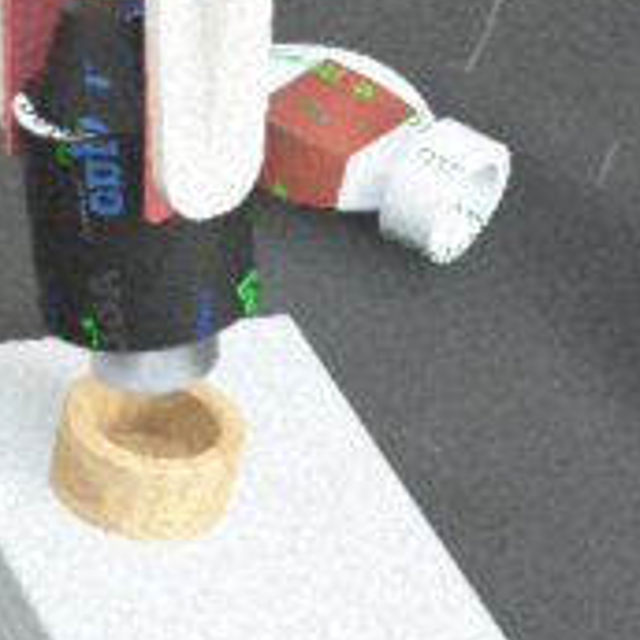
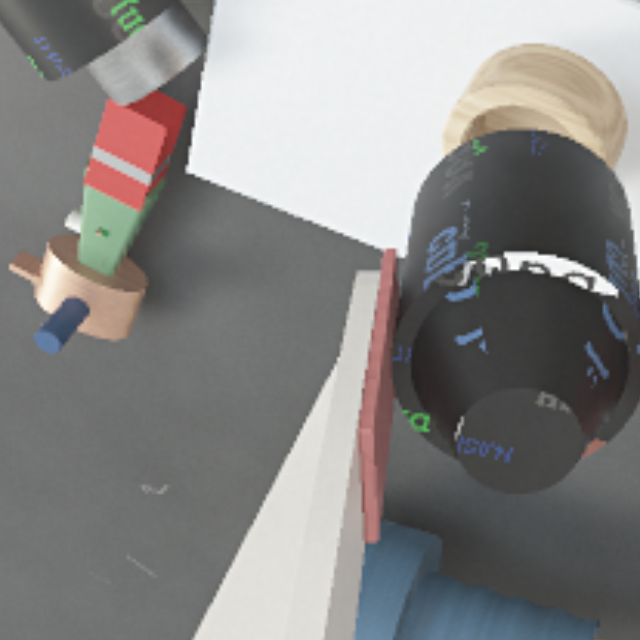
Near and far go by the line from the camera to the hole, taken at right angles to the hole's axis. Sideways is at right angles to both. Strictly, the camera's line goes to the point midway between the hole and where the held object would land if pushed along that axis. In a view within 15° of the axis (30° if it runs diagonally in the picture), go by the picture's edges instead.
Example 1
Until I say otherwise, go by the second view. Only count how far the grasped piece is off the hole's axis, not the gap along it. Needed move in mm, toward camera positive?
-1 mm

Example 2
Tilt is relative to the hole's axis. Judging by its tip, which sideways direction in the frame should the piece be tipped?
Right

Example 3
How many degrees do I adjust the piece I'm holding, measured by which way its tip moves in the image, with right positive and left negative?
12°

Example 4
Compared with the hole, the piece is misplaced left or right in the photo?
Right

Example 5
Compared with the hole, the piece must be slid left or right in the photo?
Left

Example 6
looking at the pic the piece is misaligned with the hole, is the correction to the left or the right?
to the left

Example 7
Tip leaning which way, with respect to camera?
Away from the camera.

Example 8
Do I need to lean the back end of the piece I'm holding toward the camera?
No.
